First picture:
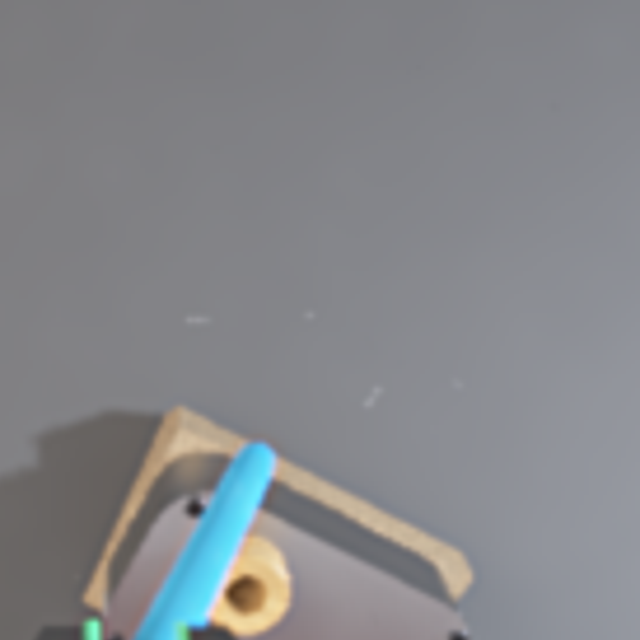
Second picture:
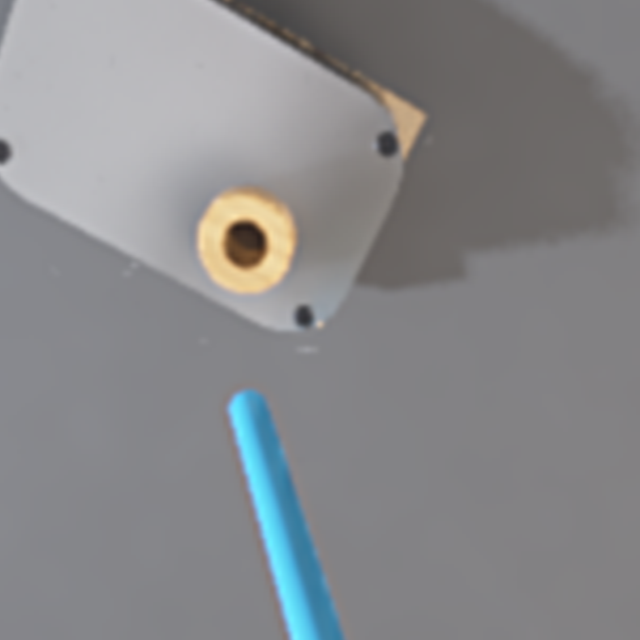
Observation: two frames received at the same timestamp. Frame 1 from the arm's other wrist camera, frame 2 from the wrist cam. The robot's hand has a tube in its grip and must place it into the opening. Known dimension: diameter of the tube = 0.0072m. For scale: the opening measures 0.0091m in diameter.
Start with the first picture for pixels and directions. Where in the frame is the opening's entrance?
(246, 595)
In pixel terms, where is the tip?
(254, 461)
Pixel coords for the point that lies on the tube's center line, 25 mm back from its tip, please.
(237, 496)
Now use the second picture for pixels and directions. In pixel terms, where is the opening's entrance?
(245, 244)
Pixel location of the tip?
(249, 408)
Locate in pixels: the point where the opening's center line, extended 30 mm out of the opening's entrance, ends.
(231, 278)
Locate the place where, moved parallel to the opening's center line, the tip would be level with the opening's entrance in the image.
(251, 403)
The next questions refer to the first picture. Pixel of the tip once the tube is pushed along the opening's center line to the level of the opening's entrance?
(253, 455)
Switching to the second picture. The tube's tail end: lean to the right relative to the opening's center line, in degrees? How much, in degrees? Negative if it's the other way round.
+10.8
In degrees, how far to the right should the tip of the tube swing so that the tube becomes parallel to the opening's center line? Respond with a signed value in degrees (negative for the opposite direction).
+10.8
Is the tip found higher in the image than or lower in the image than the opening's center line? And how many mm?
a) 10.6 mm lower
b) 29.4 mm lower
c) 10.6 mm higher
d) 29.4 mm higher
b
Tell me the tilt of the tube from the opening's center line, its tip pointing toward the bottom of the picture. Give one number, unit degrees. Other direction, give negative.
-6.3
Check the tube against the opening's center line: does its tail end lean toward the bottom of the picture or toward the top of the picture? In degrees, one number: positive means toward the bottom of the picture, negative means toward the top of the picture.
+6.3
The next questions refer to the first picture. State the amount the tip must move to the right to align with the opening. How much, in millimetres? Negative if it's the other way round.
-5.8
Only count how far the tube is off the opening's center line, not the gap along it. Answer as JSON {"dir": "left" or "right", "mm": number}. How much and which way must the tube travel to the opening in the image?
{"dir": "left", "mm": 5.8}
